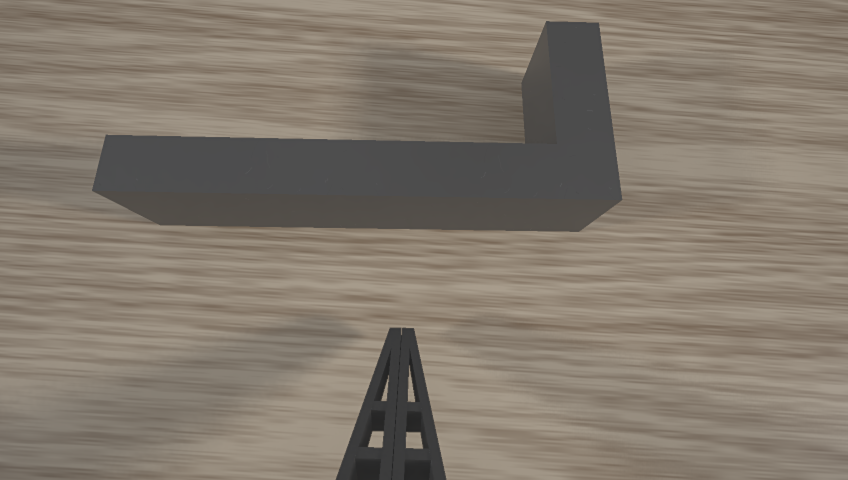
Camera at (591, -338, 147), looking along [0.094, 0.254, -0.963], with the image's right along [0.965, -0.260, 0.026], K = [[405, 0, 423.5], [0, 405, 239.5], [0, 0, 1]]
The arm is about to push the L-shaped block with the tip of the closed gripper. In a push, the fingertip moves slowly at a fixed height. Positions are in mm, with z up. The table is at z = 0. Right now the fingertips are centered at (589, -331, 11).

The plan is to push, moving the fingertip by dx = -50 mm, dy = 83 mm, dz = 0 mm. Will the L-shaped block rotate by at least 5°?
Yes
